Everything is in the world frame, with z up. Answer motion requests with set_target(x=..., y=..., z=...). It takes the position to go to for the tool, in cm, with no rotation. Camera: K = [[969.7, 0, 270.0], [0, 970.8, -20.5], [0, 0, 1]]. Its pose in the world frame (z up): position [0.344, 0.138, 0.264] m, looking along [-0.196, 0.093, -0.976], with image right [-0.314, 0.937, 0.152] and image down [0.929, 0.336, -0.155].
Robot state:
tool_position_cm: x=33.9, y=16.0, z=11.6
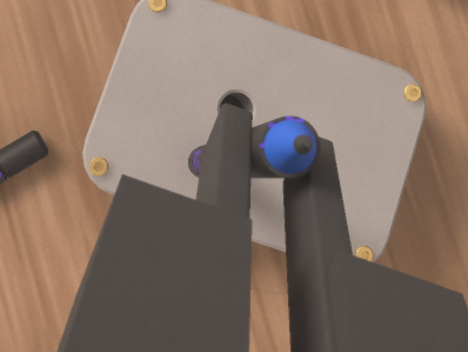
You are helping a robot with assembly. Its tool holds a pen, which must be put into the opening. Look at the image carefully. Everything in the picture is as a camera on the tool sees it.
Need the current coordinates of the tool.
x=33.9, y=16.0, z=11.6
